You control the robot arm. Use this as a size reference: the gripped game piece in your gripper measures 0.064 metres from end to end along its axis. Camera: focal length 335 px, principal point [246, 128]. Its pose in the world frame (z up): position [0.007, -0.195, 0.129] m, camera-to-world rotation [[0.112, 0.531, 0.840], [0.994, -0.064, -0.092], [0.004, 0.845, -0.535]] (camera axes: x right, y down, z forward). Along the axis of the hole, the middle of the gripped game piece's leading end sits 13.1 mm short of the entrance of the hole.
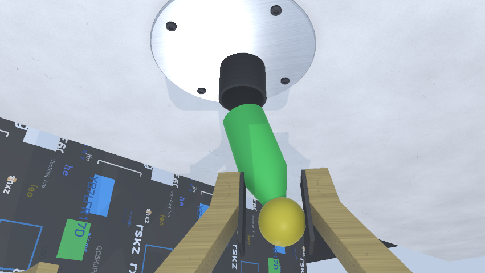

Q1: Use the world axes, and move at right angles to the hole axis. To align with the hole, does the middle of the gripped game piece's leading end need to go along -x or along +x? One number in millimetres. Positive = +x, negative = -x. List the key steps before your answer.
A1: Move right ≈ -0.6 mm, along [0.12, 0.99, 0.00]
Move farther from the camera ≈ 2.6 mm, along [0.99, -0.12, 0.00]
x: -0.6 × 0.12 + 2.6 × 0.99 = 2.5 mm
Final answer: 2.5
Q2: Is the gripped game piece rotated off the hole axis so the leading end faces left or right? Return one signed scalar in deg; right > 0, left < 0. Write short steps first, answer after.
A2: Leading end at [243, 117]
50 mm back along its center line: [277, 209]
If it were straight, that would be at [243, 218]
The difference has a component of 33.7 px right
At about 2.45 px/mm, that's 33.7 / 2.45 = 13.8 mm
Its tail end leans asin(13.8 / 50) = 16° that way, so its leading end points left
Final answer: -16
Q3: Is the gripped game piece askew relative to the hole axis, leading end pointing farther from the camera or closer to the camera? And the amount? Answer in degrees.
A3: farther, 5 degrees
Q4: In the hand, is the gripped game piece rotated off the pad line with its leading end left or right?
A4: left
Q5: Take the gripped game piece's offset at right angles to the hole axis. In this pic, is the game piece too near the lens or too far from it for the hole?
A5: Too near
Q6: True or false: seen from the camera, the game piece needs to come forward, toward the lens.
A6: False
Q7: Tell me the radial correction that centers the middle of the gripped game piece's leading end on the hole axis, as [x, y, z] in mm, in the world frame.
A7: [2.5, -0.9, 0.0]
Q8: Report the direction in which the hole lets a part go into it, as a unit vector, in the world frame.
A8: [0.00, 0.00, -1.00]
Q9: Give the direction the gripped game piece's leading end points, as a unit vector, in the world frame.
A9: [0.06, -0.28, -0.96]
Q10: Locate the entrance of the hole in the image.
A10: [242, 99]
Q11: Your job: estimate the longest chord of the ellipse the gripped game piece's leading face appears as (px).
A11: 40 px
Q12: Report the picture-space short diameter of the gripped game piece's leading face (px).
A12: 25 px
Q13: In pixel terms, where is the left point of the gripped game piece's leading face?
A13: [223, 122]
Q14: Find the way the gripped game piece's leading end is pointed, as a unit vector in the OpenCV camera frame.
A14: [-0.28, -0.76, 0.59]
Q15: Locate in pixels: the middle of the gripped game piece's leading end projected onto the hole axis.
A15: [242, 120]
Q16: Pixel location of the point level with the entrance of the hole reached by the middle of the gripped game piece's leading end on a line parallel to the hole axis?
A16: [243, 96]
